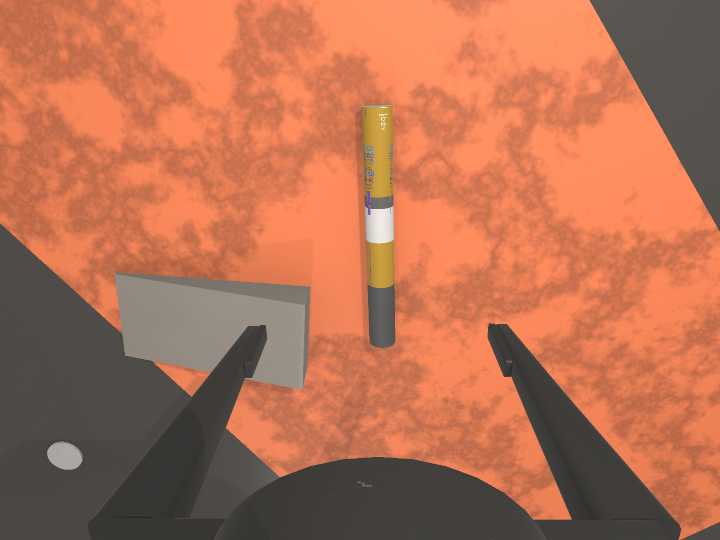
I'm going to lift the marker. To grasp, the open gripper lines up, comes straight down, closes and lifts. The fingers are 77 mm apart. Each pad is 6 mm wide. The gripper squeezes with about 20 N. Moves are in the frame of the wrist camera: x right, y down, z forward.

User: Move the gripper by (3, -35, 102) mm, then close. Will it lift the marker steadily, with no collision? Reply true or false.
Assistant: false

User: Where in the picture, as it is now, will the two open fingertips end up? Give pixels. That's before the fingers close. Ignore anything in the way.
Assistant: (306, 245) and (445, 243)

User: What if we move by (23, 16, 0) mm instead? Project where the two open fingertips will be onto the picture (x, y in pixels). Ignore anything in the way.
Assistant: (331, 375) and (553, 374)

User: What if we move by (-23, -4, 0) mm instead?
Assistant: (200, 320) and (420, 319)

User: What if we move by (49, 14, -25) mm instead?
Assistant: (412, 388) and (672, 387)

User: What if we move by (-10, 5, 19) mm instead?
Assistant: (250, 337) and (449, 336)

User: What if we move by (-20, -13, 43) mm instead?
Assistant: (239, 289) and (416, 287)

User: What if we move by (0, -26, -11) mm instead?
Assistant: (260, 257) and (496, 255)

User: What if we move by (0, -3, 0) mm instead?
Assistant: (266, 322) and (487, 320)
